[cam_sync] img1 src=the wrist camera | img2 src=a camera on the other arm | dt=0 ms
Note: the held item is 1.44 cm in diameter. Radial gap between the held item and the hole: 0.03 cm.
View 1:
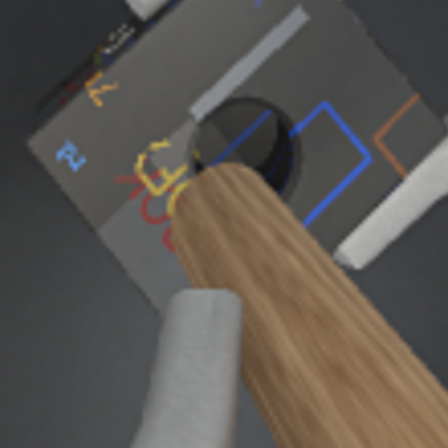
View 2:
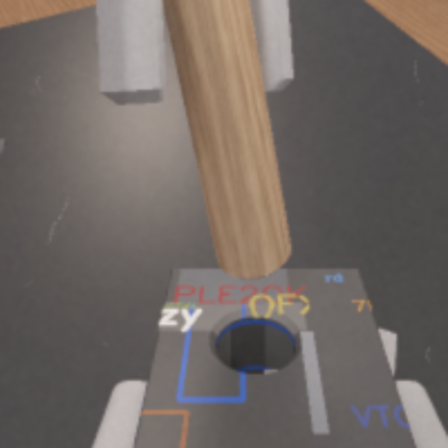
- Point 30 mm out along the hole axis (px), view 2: (256, 187)
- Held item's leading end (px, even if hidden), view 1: (219, 215)
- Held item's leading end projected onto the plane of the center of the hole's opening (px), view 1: (213, 189)
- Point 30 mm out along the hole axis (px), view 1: (268, 226)
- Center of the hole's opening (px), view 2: (255, 338)
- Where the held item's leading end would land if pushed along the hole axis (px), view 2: (255, 316)
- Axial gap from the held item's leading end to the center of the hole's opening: 12.1 mm
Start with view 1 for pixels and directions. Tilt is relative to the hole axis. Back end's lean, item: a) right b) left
a
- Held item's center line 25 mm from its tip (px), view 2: (233, 144)
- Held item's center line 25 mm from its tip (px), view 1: (275, 297)
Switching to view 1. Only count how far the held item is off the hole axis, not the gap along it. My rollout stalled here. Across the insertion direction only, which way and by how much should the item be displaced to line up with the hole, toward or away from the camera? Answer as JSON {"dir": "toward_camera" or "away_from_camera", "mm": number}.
{"dir": "toward_camera", "mm": 2.2}
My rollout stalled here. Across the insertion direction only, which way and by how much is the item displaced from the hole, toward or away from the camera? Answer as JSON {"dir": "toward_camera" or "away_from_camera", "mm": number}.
{"dir": "away_from_camera", "mm": 2.2}
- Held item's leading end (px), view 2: (255, 260)
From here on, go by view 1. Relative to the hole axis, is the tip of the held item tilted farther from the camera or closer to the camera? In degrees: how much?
7° closer
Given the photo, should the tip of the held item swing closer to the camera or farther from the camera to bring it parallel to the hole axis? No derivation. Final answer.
Farther
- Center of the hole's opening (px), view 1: (244, 159)
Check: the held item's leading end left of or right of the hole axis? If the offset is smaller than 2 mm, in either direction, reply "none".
Left
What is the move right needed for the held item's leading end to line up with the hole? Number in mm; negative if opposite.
5.5
